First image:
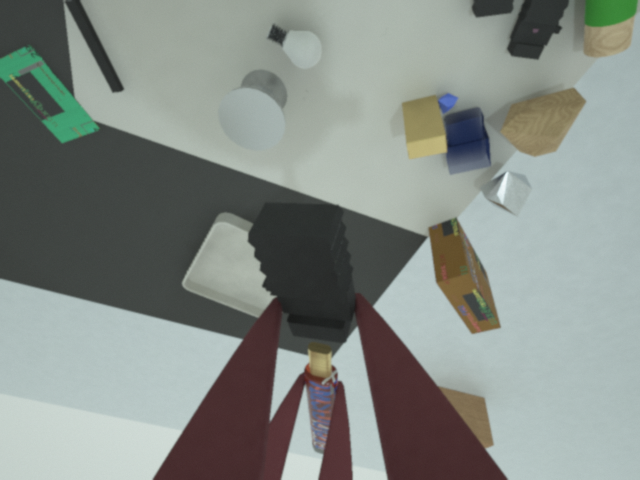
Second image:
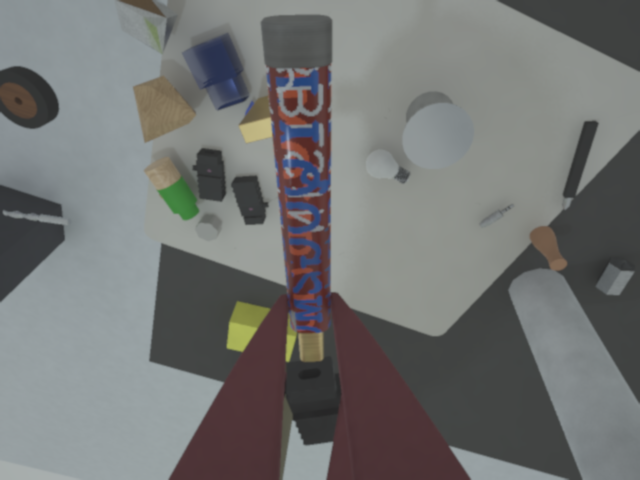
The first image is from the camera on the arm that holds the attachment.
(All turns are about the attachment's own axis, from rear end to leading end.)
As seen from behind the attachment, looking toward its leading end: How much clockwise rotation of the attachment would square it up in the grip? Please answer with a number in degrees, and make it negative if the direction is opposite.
-17
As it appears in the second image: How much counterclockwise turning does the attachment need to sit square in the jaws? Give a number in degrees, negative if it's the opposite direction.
-17
